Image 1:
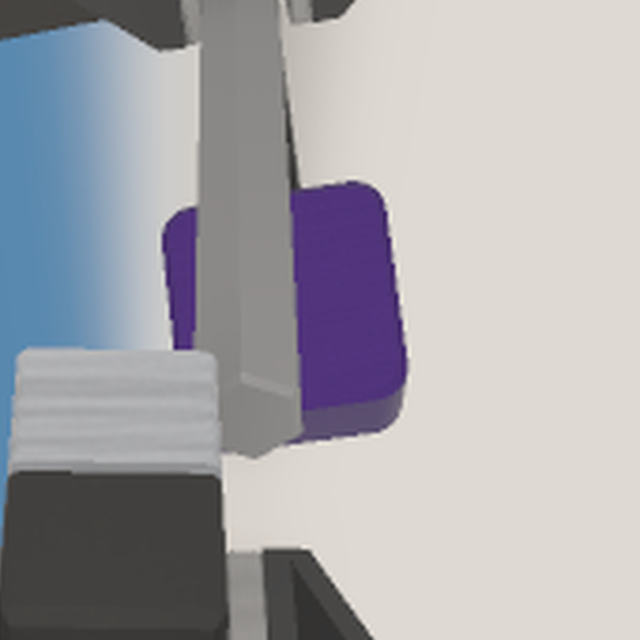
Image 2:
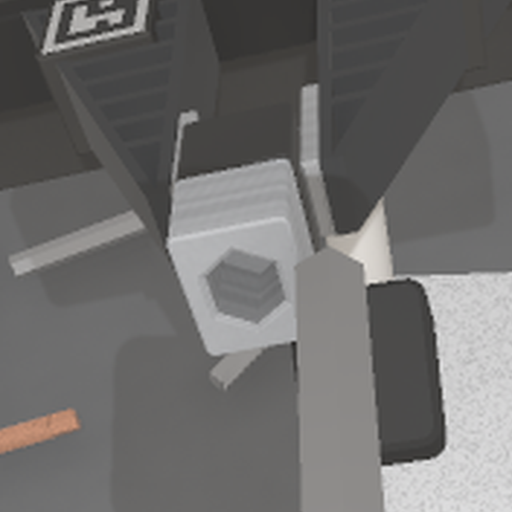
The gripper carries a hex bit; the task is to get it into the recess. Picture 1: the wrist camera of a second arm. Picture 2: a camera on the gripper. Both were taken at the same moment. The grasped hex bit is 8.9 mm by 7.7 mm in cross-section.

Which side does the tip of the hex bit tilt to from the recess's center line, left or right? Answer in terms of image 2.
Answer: Left
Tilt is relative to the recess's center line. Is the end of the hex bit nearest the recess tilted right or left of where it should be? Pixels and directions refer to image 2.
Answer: left
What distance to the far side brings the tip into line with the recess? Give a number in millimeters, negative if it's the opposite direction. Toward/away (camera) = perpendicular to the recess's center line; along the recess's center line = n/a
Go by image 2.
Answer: 3.1
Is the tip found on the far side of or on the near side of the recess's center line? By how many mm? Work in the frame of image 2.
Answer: Near side, 3.1 mm
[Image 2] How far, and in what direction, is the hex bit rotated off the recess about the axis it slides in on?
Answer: 12 degrees clockwise
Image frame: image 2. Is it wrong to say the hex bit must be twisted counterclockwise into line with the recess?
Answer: No
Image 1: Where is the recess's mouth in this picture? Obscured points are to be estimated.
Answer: (115, 428)
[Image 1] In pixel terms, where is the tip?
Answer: (248, 422)
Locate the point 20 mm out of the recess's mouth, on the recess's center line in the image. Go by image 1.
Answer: (118, 264)
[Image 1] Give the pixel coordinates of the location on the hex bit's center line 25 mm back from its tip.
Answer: (245, 225)
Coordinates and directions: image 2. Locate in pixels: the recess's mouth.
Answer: (245, 292)
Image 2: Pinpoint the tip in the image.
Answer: (329, 280)
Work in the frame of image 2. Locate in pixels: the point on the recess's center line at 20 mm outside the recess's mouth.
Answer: (237, 409)
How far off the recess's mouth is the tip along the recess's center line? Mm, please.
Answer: 1.2 mm
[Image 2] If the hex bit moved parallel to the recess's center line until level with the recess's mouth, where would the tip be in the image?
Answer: (329, 273)
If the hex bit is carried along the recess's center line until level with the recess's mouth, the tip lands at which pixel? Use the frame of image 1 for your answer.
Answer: (249, 433)
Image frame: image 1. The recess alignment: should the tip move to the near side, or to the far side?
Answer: Near side
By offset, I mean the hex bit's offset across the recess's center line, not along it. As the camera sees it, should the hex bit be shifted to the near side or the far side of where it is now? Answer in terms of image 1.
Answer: the near side
